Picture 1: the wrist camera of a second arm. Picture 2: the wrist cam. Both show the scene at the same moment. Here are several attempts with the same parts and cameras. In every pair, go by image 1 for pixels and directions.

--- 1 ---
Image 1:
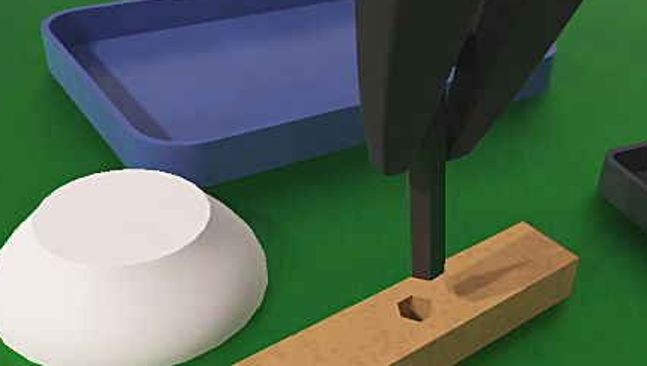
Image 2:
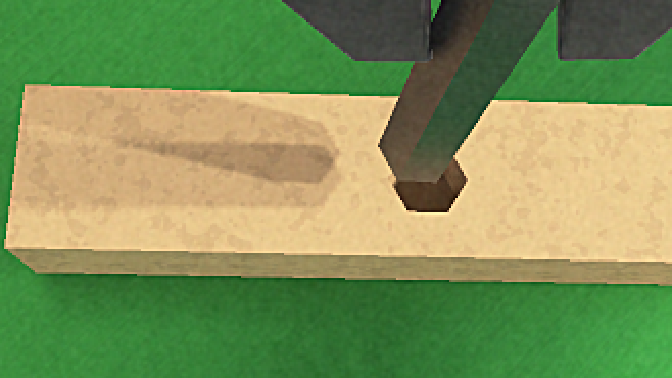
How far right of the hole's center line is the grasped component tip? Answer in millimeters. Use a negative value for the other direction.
1.3

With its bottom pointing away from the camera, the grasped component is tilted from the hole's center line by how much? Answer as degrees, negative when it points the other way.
4

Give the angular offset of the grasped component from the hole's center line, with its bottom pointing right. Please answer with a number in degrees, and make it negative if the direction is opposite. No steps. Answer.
6

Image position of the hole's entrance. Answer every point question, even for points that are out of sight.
(416, 308)

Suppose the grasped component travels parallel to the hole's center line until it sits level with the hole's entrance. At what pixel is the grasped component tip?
(422, 305)

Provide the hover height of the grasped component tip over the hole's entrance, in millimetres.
10.5 mm

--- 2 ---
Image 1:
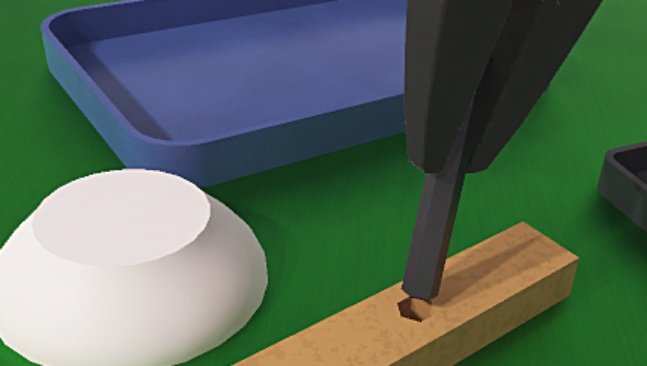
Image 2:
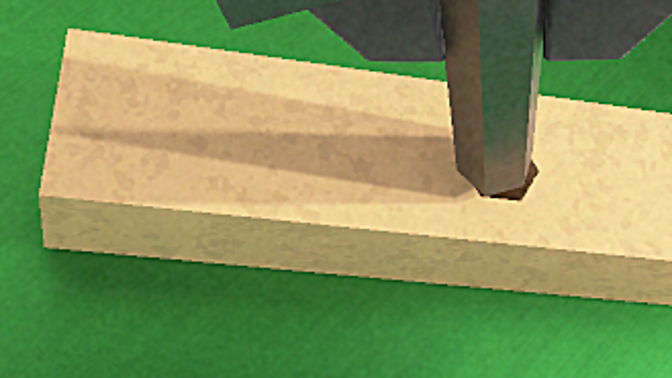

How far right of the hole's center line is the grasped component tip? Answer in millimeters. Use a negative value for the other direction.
0.3

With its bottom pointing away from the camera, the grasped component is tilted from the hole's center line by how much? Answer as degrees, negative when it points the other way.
-20

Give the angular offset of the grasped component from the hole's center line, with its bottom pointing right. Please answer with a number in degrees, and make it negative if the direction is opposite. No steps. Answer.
-6

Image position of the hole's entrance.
(416, 308)

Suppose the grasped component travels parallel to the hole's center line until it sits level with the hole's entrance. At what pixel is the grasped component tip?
(418, 303)

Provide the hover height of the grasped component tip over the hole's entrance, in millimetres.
2.8 mm

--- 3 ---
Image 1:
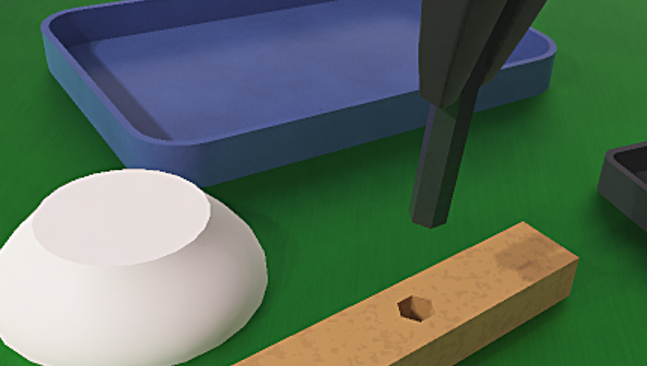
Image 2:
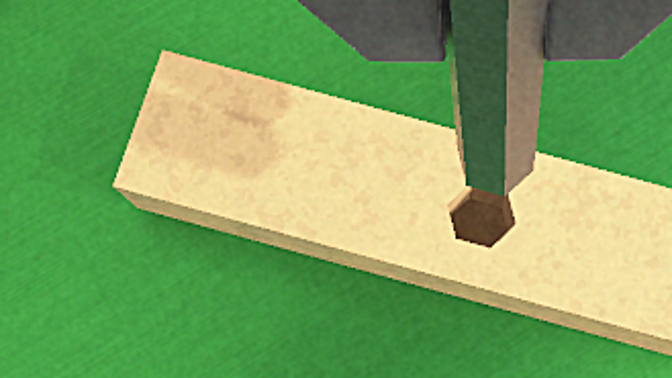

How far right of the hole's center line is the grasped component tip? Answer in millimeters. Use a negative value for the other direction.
0.1

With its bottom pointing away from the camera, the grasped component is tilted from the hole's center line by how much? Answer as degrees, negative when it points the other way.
-1

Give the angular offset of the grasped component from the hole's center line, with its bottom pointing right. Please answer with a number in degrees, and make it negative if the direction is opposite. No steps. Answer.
-5

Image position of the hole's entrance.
(416, 308)

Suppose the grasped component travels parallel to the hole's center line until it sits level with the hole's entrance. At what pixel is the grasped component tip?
(416, 309)

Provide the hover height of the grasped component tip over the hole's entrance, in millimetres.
25.5 mm
